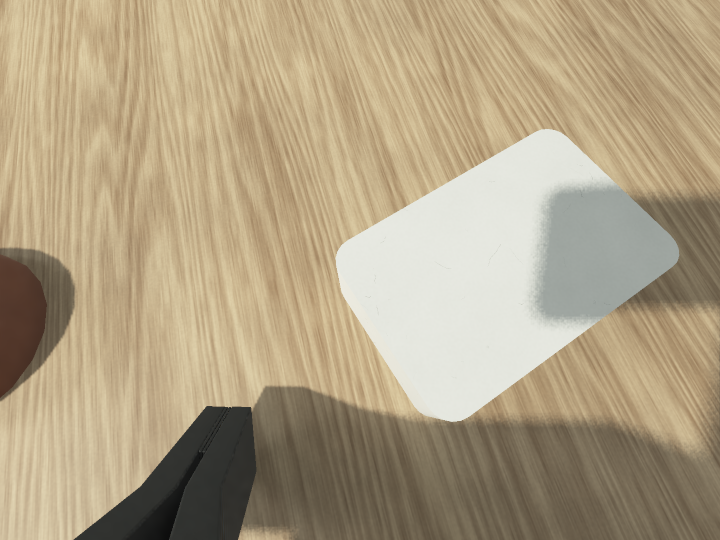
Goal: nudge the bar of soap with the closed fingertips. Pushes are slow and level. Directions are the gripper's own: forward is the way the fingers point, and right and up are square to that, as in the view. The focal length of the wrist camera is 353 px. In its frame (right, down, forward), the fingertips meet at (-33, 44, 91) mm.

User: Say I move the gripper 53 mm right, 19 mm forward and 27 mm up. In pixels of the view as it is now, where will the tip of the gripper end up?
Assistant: (431, 318)

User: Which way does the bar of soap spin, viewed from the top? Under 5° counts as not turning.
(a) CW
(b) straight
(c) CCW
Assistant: b
